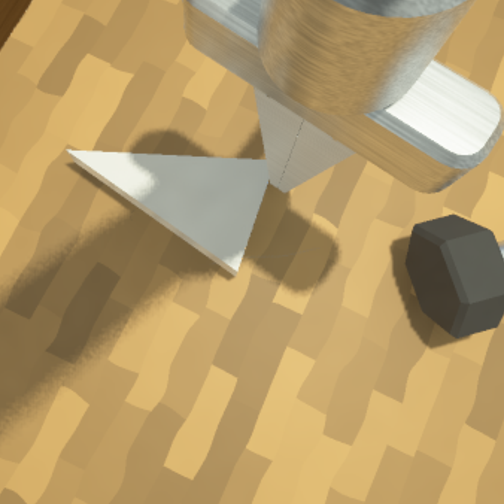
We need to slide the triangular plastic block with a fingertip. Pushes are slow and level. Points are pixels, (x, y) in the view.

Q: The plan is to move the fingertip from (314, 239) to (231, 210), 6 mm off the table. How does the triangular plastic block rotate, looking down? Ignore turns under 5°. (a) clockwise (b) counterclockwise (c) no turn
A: c
